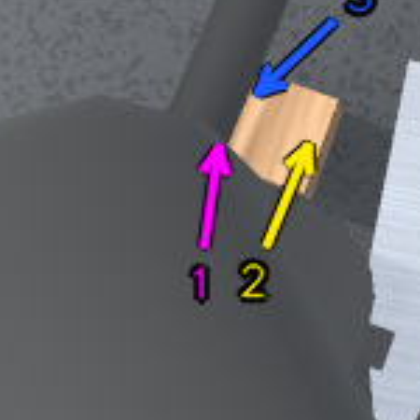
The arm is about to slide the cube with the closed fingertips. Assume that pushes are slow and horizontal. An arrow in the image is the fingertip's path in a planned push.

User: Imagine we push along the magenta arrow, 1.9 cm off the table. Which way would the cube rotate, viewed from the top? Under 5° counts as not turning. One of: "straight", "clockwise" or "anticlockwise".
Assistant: clockwise

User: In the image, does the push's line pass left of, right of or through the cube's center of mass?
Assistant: Left of it

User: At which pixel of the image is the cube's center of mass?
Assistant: (278, 134)

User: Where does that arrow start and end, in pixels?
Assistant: From (204, 245) to (218, 148)
